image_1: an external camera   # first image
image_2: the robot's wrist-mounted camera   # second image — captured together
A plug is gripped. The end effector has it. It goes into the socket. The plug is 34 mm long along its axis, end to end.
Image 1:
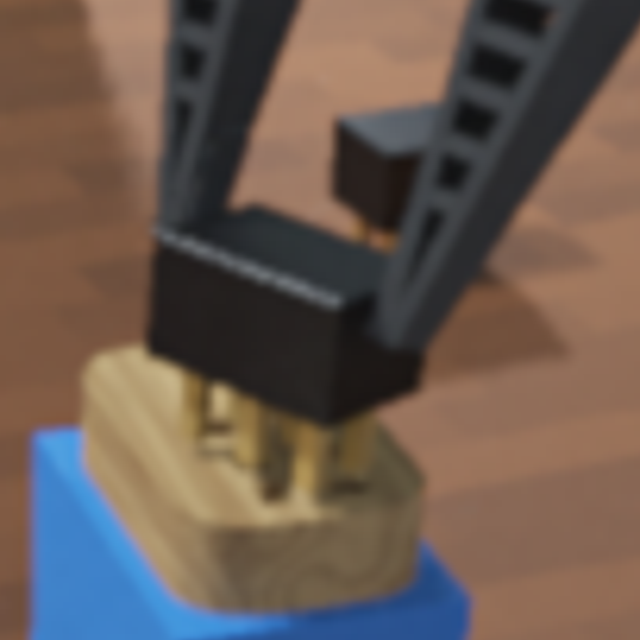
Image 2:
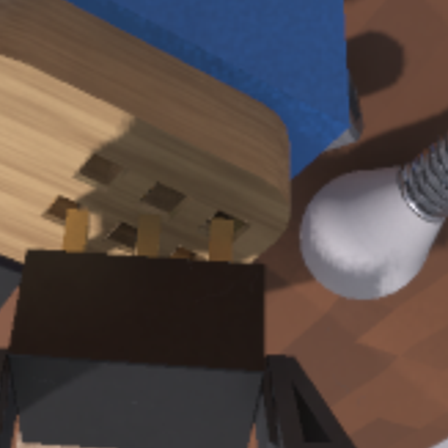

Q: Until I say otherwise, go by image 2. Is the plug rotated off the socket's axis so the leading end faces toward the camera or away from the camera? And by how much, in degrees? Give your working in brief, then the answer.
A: Leading end at [149, 246]
30 mm back along its center line: [136, 389]
If it were straight, that would be at [136, 397]
The difference has a component of 7.2 px toward the camera
At about 3.1 px/mm, that's 7.2 / 3.1 = 2.3 mm
Its tail end leans asin(2.3 / 30) = 4° that way, so its leading end points away from the camera
Answer: Away, 4°
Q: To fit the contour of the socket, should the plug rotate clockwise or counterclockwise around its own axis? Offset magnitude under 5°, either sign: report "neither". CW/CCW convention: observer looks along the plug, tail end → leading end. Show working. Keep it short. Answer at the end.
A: Across its leading end, its midline runs from [69, 240] to [228, 251]
Matched to the socket, that would run from [78, 213] to [215, 276]
So it's rolled about 30° counterclockwise
Answer: Clockwise
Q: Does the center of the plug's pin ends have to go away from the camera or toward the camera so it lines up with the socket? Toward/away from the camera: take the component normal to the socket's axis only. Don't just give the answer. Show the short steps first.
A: Image 2: leading end at [149, 246], socket at [145, 220]
Image 1: leading end at [274, 452], socket at [285, 454]
Let g be the gap along the axis, d the offset away from image 2's camera, and s the offset to the right in image 2
s ≈ 1.0 mm
In image 2 it looks 4.2 mm out along the axis: 0.77 g + 0.63 d = 4.2
In image 1 it looks 0.2 mm out along the axis: 0.89 g - 0.35 d - 0.29 s = 0.2
Solving: g = 2.1 mm, d = 4.0 mm
Answer: Toward
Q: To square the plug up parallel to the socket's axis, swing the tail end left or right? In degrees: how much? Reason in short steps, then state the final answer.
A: Leading end at [149, 246]
30 mm back along its center line: [136, 389]
If it were straight, that would be at [136, 397]
The difference has a component of 1.5 px left
At about 6.37 px/mm, that's 1.5 / 6.37 = 0.2 mm
Its tail end leans asin(0.2 / 30) = 0° that way
Answer: 0°
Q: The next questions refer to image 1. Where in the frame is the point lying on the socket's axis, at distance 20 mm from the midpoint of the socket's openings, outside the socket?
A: [292, 340]
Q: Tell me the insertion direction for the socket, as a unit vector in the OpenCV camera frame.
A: [-0.07, 0.84, 0.54]
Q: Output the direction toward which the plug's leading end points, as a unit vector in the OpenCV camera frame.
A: [-0.12, 0.87, 0.48]
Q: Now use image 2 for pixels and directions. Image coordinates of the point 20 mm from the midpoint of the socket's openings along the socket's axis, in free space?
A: [137, 318]
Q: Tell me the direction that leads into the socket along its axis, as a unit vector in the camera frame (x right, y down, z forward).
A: [0.07, -0.87, 0.49]
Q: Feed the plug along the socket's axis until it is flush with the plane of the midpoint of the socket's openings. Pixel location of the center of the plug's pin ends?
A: [149, 236]
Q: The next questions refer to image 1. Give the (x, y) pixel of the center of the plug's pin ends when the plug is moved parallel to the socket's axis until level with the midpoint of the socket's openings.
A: [273, 464]
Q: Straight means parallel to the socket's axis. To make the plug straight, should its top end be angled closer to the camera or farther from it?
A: It should be angled closer to the camera.
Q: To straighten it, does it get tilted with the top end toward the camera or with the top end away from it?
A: Top toward
